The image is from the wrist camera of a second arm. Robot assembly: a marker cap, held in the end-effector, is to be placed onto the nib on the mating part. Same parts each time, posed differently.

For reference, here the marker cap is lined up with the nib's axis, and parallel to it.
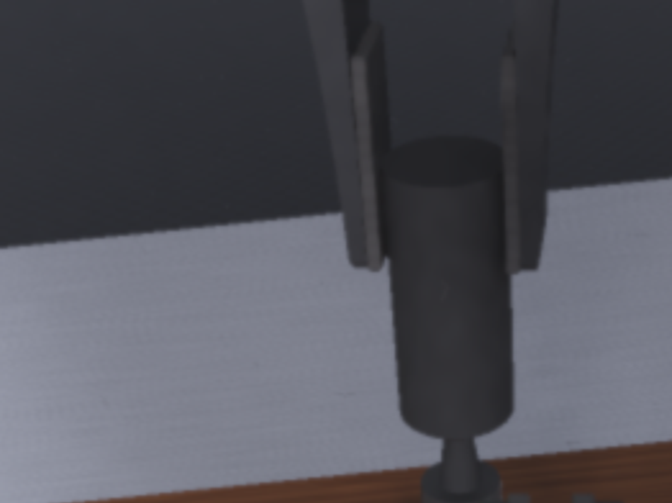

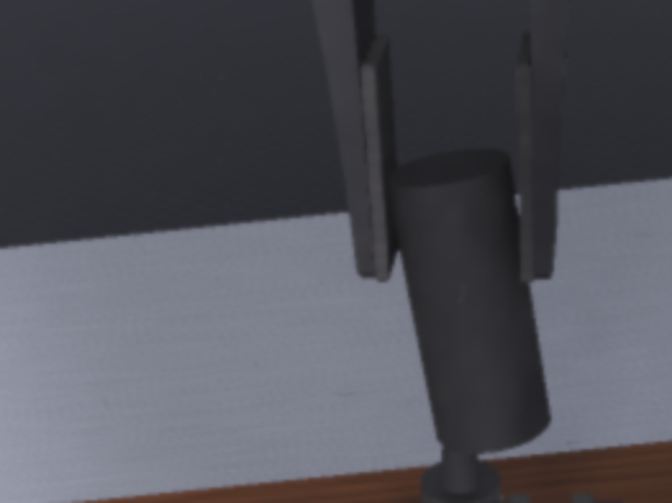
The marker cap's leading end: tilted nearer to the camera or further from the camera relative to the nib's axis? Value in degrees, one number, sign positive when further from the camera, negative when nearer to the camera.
-8.9
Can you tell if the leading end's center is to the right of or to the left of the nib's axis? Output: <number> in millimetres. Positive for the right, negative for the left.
4.9
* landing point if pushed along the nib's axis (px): (494, 439)

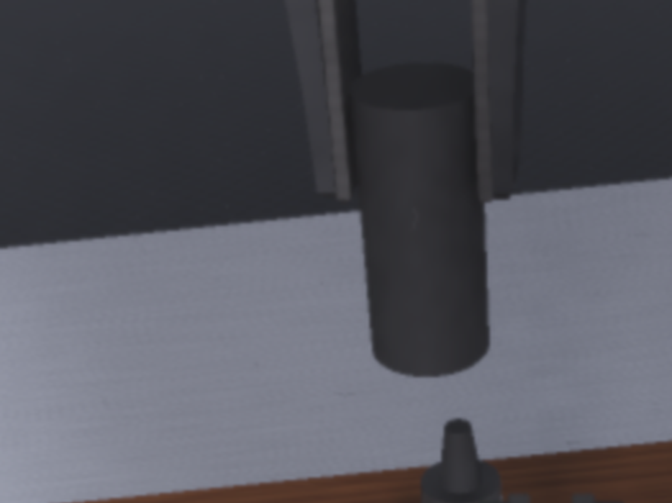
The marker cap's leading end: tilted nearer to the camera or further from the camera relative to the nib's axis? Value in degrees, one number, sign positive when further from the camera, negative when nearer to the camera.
0.0
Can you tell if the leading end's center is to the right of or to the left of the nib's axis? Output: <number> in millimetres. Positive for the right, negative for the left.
-3.1
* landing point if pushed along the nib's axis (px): (435, 425)
